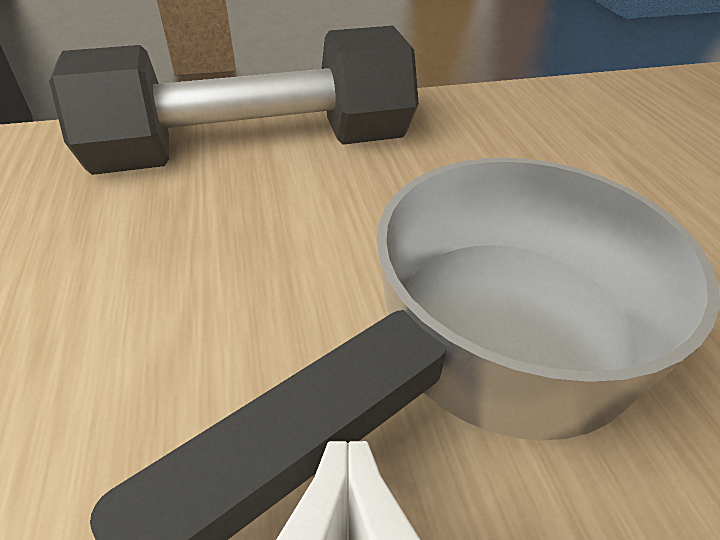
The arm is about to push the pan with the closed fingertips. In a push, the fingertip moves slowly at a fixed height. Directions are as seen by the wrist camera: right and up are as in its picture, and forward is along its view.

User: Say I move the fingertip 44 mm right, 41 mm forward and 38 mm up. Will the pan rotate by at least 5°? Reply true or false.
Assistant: false
